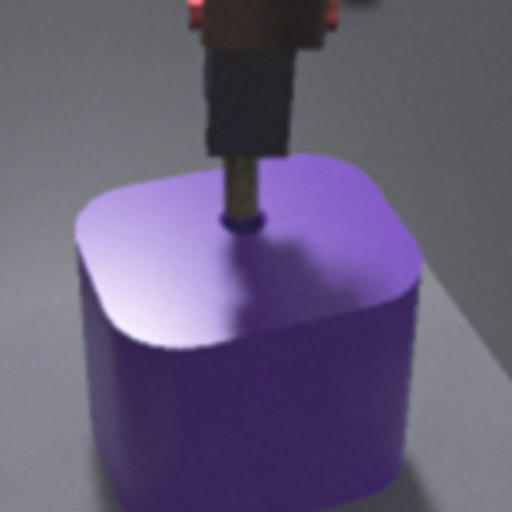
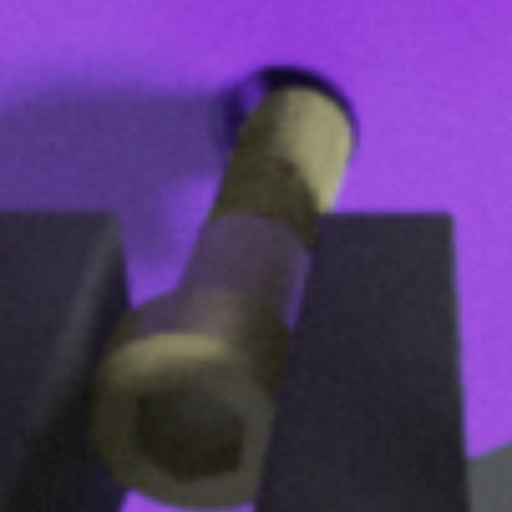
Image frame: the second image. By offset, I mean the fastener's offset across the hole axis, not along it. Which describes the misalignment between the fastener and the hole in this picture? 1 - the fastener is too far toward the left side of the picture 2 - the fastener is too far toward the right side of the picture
2

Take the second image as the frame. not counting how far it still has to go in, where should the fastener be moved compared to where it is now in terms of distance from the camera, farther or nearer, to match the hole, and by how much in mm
farther, 0.6 mm

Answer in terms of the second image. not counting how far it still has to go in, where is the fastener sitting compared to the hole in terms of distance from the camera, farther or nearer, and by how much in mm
nearer, 0.6 mm

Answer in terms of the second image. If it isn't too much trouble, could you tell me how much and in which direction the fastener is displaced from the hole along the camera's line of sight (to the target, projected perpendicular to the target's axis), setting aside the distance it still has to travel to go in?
0.6 mm toward the camera

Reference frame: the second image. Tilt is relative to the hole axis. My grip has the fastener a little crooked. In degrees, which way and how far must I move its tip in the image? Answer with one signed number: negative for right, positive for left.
2°

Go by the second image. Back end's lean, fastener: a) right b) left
b

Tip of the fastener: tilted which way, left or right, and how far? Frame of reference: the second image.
2° to the right
